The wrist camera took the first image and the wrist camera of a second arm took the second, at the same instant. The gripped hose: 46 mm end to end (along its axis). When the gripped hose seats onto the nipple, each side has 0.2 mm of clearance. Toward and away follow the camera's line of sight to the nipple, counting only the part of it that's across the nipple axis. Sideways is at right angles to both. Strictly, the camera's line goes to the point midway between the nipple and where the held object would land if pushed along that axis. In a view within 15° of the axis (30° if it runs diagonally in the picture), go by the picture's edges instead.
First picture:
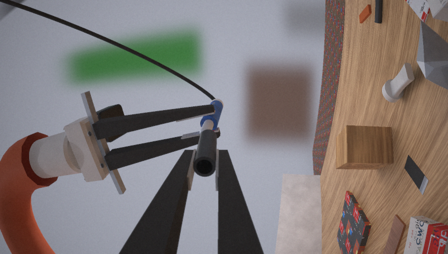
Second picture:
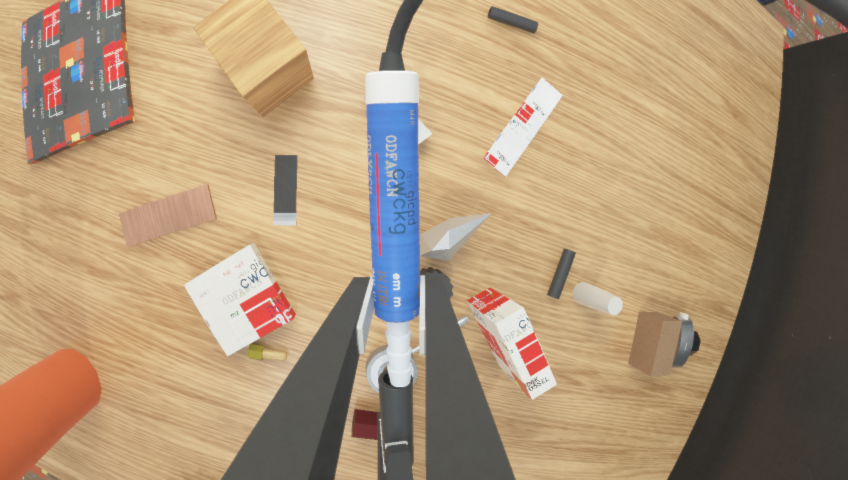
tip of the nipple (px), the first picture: [204, 135]
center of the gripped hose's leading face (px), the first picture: [208, 137]
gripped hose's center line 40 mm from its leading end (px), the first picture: [205, 162]
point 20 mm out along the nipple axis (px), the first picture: [199, 145]
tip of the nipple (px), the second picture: [400, 381]
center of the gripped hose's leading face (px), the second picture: [395, 378]
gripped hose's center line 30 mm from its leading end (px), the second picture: [397, 435]
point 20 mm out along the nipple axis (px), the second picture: [402, 424]
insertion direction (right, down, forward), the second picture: [-0.01, -0.96, -0.29]
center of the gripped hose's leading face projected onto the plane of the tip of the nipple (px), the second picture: [395, 376]
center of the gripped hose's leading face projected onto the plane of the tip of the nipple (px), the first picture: [208, 137]
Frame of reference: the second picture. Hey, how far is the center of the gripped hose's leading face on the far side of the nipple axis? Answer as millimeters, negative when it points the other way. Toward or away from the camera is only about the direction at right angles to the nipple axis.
3.1
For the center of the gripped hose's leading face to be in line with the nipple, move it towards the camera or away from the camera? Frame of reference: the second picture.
towards
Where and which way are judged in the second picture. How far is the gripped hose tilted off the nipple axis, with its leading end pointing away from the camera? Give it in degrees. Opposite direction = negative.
-4.6
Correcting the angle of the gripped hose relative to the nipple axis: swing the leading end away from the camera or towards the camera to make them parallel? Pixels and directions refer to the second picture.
away
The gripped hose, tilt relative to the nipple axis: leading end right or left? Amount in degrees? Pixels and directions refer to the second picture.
right, 0.5°
